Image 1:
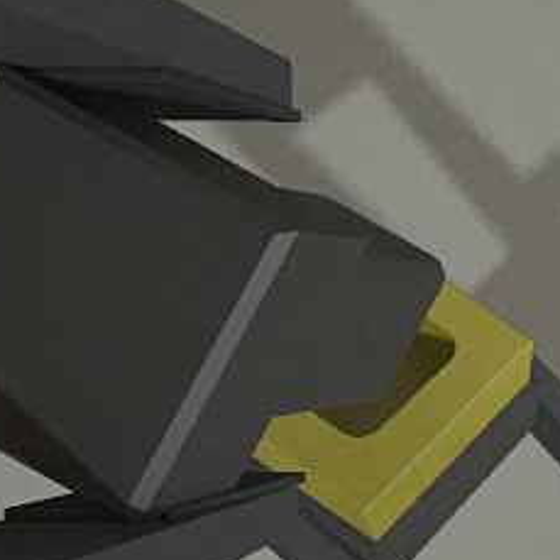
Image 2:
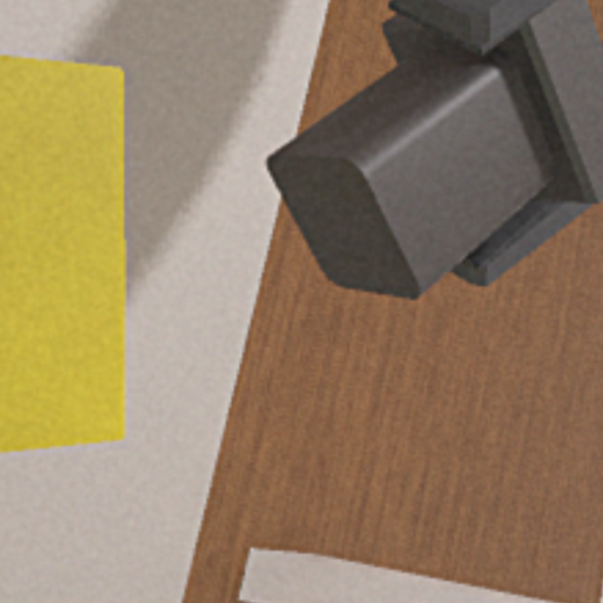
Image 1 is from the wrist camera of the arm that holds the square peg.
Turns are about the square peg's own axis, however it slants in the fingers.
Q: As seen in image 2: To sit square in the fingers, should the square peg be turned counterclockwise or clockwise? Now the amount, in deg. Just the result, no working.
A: Clockwise, 29 deg
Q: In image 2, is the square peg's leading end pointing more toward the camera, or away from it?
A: Toward
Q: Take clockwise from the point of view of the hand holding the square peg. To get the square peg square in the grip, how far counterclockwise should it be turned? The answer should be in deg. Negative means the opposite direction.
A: 29
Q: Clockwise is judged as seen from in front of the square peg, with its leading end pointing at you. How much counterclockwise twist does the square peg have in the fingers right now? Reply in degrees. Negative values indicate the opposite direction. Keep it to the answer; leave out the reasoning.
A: 29
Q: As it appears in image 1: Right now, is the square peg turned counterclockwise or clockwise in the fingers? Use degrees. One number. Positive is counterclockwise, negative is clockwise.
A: -29
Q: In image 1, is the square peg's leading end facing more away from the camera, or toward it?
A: Away
